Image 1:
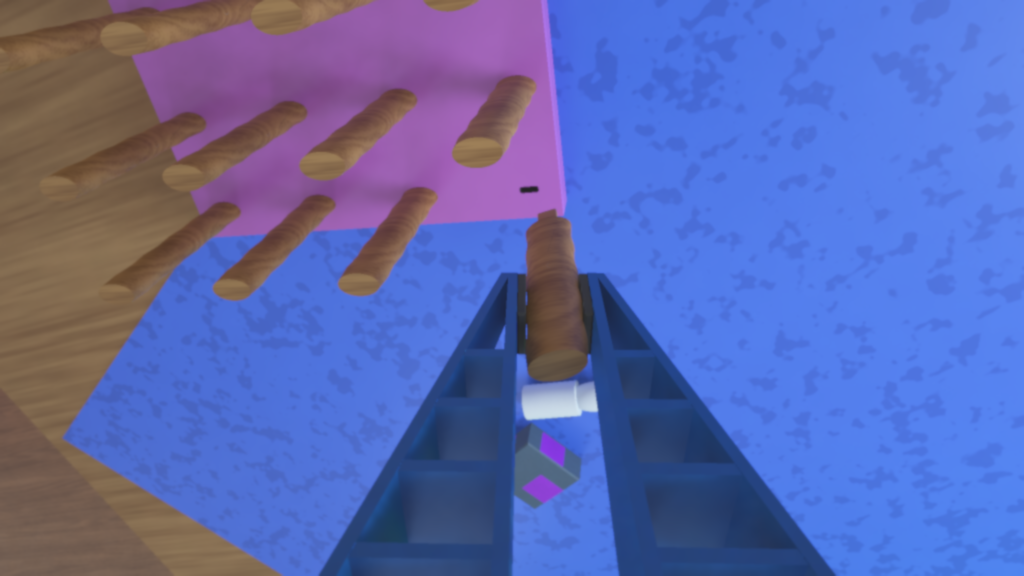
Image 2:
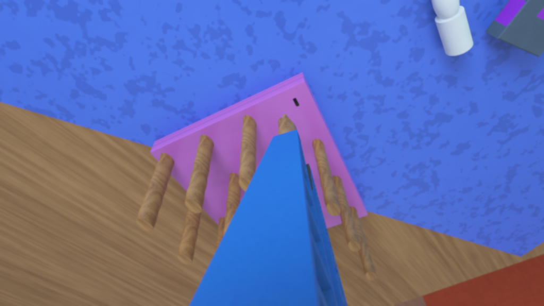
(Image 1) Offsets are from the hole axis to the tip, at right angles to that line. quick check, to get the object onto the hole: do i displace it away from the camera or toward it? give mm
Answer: away from the camera, 7 mm
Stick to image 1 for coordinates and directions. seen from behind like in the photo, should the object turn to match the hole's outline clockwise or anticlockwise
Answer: clockwise
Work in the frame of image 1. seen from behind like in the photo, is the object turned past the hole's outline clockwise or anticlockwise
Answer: anticlockwise
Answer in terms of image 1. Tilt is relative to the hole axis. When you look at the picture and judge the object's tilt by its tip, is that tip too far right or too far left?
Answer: The tip is too far left.
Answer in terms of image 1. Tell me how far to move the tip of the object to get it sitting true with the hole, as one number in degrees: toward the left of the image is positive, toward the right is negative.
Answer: -7°
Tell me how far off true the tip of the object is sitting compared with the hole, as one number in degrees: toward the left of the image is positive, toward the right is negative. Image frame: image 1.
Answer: 7°
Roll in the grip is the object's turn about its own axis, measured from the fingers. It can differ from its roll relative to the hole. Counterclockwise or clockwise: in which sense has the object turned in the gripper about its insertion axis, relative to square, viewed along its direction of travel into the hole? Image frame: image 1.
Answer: Counterclockwise
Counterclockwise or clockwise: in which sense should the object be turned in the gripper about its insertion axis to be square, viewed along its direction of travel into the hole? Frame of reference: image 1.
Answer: Clockwise
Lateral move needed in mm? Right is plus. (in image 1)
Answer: -7 mm
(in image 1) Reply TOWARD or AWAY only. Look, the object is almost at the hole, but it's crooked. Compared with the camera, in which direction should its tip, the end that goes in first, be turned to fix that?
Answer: TOWARD
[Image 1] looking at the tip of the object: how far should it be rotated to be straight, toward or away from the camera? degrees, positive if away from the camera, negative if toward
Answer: -2°
